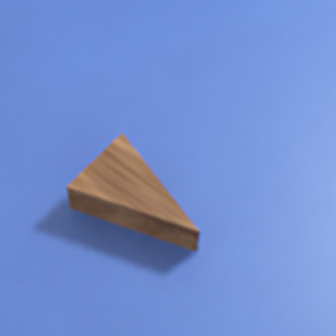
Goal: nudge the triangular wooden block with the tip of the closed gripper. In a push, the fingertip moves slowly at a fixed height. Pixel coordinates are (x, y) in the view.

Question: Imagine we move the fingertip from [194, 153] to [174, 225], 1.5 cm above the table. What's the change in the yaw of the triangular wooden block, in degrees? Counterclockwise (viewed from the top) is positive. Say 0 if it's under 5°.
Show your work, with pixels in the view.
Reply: In the view, it goes mostly down.
The center of mass is at [129, 193]. Projected to the push's height, it's at [129, 188].
The push's line passes right of the center of mass.
Pushing down, right of the center of mass, turns it clockwise.
Answer: -27
